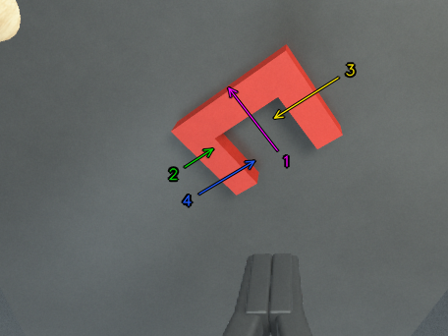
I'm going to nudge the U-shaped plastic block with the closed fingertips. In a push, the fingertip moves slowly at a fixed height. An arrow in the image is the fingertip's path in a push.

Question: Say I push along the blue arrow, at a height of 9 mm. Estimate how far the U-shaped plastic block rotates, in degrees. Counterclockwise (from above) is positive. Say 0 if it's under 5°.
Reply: 20
